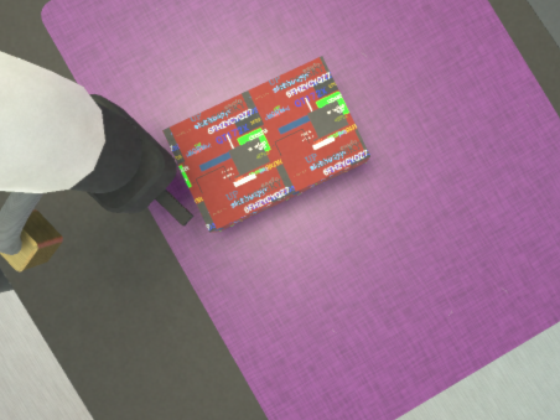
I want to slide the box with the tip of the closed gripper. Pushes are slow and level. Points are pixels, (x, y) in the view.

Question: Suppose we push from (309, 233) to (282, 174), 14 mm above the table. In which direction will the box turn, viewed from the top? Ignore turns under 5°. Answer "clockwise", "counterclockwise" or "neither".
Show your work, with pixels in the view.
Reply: In the view, it goes mostly up.
The center of mass is at (268, 147).
The push's line passes through the center of mass.
Pushing up, through the center of mass, slides it with almost no turn.
Answer: neither
